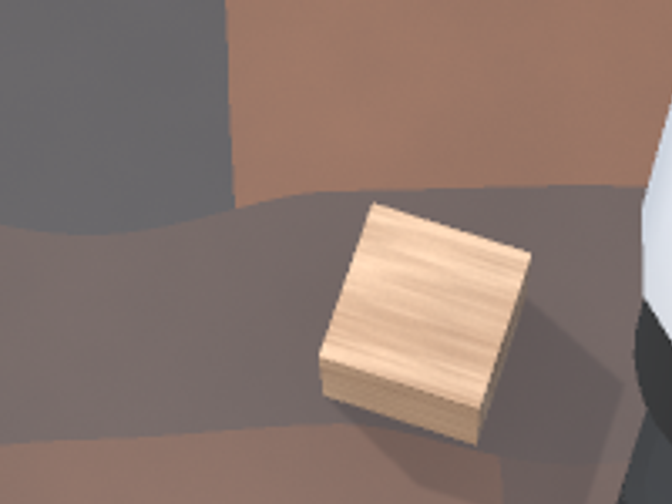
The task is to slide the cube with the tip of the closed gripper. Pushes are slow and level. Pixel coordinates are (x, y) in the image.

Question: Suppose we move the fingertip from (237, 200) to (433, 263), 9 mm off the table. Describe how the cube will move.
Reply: It slides, and turns clockwise by about 35° (seen from above).
